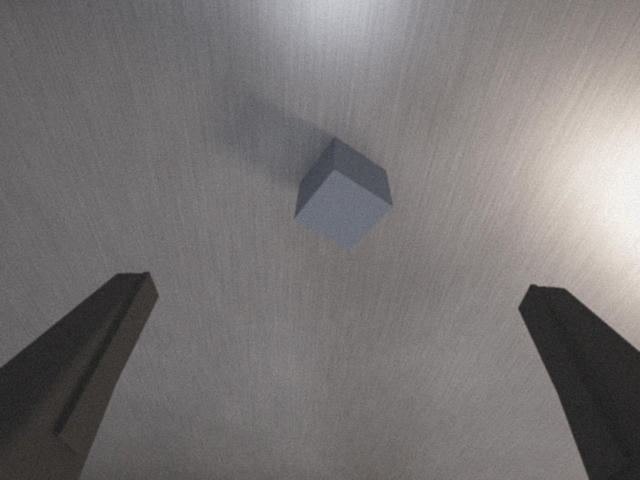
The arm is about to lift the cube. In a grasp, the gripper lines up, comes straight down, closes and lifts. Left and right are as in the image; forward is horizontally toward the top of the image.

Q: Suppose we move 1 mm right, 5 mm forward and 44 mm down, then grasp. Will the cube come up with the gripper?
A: Yes

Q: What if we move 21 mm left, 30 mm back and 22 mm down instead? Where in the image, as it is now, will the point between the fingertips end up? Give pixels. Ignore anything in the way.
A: [269, 300]

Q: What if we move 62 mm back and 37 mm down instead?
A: [332, 325]

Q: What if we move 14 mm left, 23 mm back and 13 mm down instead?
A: [288, 309]

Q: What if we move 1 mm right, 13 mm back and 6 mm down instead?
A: [340, 306]

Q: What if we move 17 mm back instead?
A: [334, 334]

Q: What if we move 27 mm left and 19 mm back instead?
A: [230, 335]

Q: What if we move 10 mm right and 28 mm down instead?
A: [371, 218]

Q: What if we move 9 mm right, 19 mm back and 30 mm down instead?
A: [364, 260]
